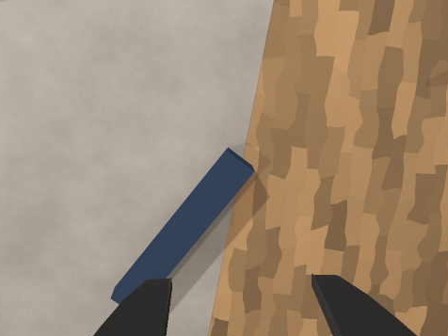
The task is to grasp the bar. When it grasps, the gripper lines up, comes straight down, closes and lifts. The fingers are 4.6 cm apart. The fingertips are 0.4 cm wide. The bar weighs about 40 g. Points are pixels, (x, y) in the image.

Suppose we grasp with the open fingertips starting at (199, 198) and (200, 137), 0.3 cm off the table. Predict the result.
A finger hits the bar on the way in.
